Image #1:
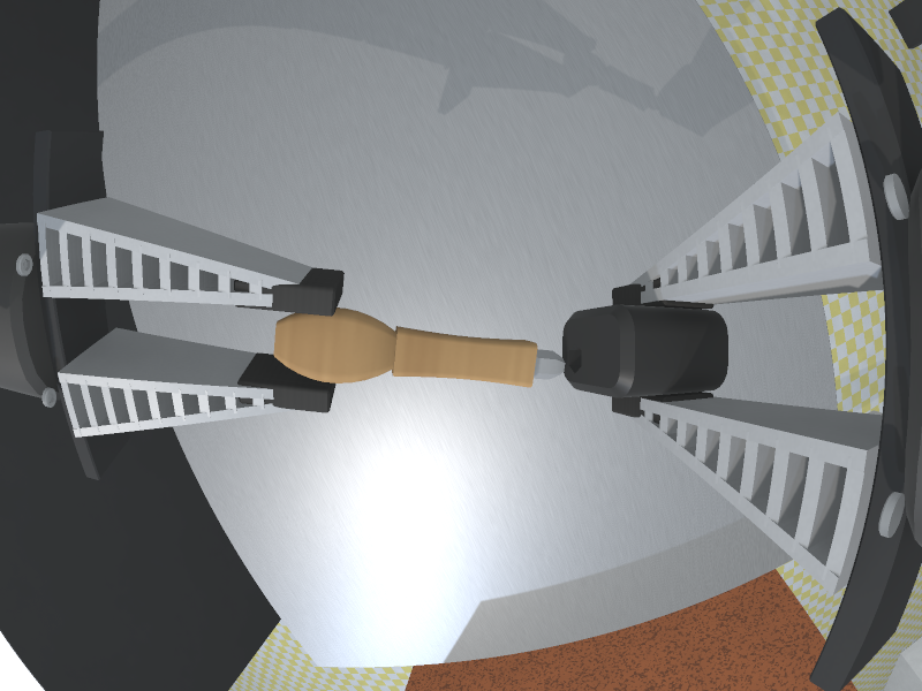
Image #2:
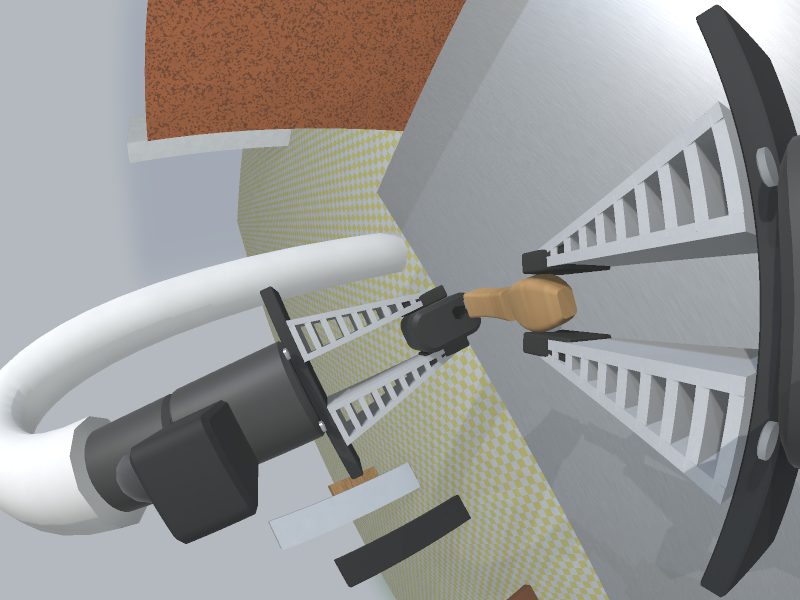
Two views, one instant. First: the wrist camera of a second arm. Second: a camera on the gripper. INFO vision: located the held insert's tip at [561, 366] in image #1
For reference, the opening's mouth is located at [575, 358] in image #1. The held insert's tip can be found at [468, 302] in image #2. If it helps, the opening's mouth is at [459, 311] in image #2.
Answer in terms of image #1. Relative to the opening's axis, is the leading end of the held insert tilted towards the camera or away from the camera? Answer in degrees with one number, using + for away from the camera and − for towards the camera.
-0.1
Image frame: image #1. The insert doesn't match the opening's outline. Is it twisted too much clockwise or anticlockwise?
clockwise
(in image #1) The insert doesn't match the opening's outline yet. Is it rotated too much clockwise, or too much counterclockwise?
It's rotated too much clockwise.
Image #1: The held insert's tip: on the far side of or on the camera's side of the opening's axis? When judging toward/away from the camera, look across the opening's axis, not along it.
Far side
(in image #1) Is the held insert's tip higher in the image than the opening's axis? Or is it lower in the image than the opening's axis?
Lower
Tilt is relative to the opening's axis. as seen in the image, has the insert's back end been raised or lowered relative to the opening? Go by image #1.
it's been raised.
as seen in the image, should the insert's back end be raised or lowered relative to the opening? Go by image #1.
it should be lowered.
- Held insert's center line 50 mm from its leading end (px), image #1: [352, 346]
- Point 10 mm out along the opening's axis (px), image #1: [536, 358]
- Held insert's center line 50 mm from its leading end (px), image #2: [532, 302]
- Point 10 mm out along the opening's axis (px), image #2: [468, 310]
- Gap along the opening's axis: 1.2 mm
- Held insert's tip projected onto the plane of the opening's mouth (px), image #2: [467, 302]
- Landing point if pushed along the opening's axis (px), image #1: [565, 366]
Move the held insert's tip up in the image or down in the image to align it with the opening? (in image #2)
Down
